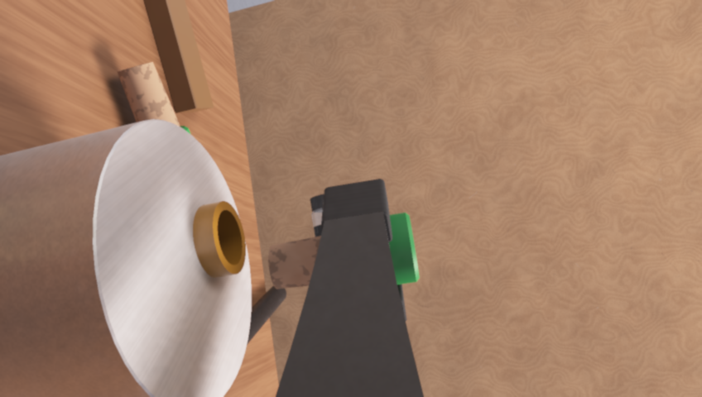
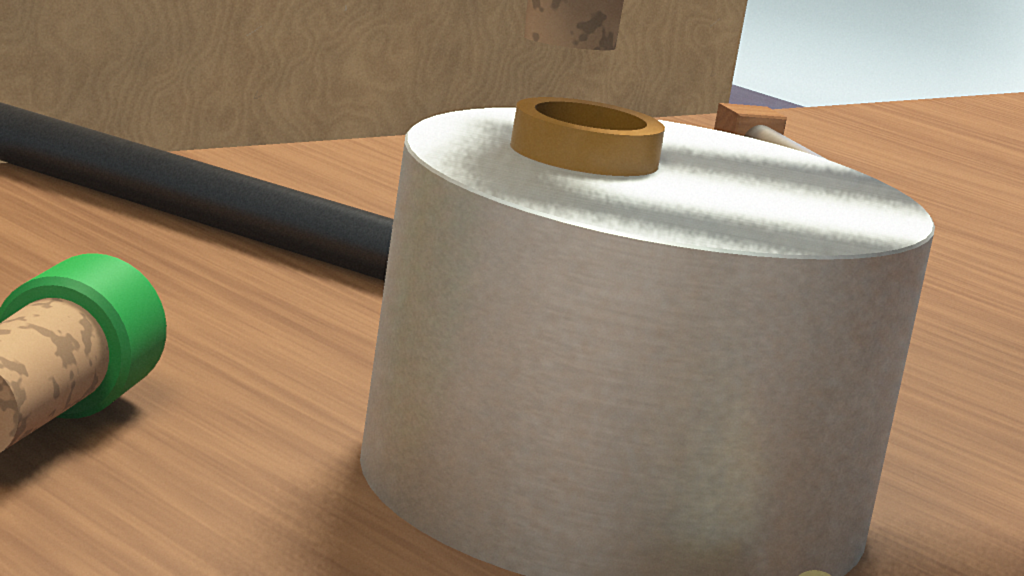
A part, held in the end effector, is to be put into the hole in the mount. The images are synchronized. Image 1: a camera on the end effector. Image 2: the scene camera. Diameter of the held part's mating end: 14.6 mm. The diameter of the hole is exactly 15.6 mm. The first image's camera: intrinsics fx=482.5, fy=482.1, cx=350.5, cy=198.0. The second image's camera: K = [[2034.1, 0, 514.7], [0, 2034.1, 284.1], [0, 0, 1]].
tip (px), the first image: (275, 266)
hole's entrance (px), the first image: (230, 237)
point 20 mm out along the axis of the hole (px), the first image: (299, 223)
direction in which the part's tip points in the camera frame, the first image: [-0.98, 0.16, 0.10]
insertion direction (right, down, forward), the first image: [-0.97, 0.20, 0.15]
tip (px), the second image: (569, 42)
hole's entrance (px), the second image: (590, 115)
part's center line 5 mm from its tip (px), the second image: (574, 7)
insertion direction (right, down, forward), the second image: [-0.15, 0.95, 0.28]
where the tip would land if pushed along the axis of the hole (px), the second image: (562, 88)
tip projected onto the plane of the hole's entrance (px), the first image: (253, 270)

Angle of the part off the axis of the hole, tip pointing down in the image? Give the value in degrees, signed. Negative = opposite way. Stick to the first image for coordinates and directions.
-2

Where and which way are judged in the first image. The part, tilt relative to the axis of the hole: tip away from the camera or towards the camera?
towards

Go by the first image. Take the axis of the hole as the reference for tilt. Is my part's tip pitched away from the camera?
No.

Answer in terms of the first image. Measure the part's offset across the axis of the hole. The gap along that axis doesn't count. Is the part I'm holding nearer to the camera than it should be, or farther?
It's farther than it should be.

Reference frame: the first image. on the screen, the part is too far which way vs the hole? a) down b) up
a

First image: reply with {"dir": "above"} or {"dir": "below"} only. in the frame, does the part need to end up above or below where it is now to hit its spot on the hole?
{"dir": "above"}
